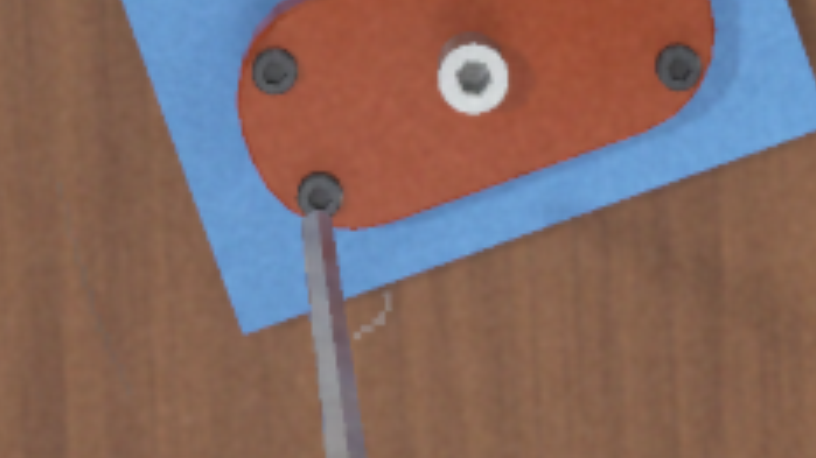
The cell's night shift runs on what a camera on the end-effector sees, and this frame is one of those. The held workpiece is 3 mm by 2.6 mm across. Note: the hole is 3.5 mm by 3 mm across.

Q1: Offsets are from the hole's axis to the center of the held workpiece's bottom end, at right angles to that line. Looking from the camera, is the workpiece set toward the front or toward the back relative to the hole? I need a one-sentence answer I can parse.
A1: It is set toward the back.
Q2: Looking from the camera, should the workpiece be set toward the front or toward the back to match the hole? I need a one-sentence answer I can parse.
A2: It should be set toward the front.
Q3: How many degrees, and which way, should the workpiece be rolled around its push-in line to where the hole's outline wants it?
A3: 19° counterclockwise.
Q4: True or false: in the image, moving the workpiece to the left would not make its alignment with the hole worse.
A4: False
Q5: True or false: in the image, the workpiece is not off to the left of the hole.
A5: False
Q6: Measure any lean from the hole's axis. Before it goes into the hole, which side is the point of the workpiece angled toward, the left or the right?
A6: It's angled toward the left.
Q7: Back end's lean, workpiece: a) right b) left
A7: a
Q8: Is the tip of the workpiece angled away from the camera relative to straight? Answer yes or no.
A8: no
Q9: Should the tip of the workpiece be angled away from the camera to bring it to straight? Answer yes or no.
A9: yes
